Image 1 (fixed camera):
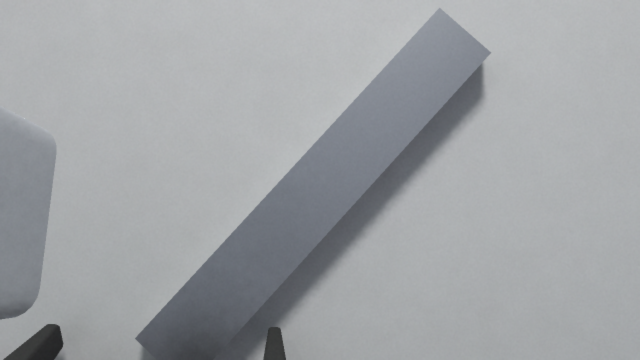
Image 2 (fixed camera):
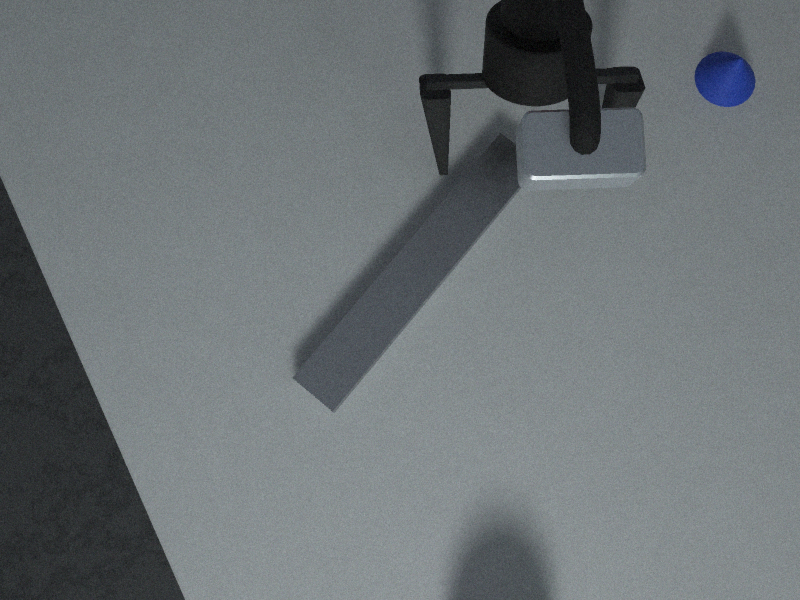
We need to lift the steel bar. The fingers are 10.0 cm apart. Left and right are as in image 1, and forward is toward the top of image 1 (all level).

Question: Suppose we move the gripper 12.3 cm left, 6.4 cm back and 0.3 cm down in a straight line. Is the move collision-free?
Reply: No
